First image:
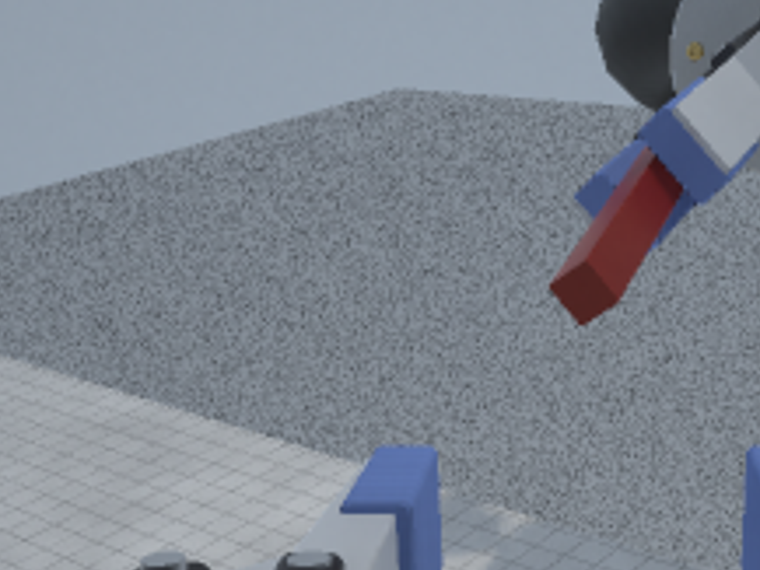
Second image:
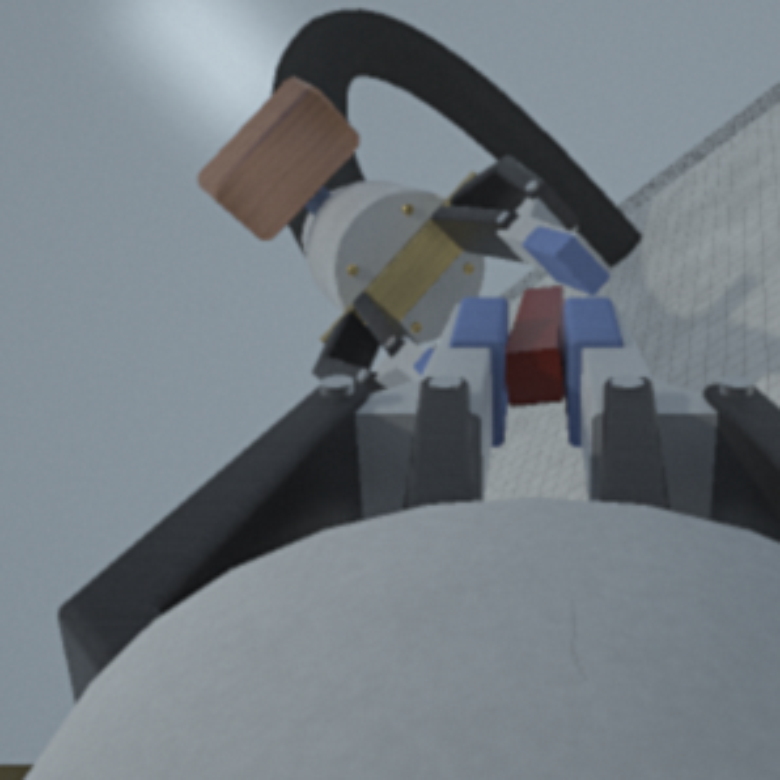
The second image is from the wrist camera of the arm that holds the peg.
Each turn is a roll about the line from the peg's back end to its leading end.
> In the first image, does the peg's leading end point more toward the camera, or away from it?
Toward
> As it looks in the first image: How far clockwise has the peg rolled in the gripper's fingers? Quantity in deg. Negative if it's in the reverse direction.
7
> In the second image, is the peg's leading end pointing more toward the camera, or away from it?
Away
